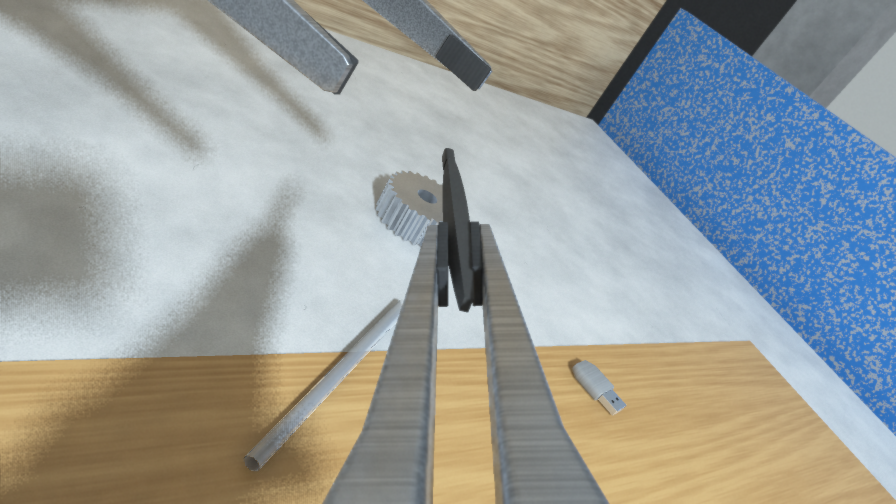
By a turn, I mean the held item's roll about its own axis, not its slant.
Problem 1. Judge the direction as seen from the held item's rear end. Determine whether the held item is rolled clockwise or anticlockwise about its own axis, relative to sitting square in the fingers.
Clockwise

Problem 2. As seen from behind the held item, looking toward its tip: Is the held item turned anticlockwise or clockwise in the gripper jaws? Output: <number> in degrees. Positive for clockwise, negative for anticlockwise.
+19

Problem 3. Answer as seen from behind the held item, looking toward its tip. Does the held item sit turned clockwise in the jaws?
Yes
